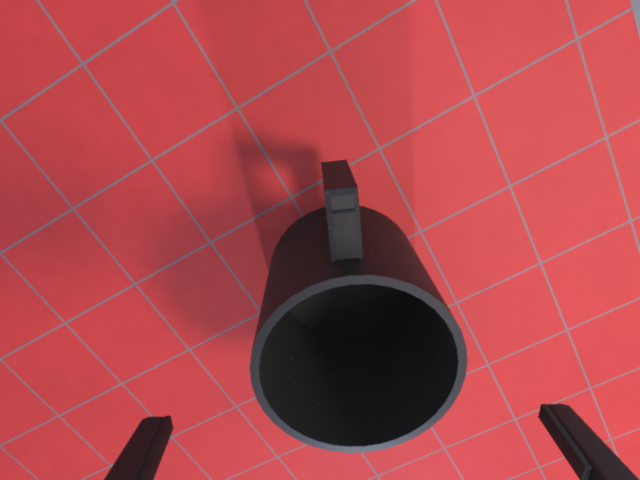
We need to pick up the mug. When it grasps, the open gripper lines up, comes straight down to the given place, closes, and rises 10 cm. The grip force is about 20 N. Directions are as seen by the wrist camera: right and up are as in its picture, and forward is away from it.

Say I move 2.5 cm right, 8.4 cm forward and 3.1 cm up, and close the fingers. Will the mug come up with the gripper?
No
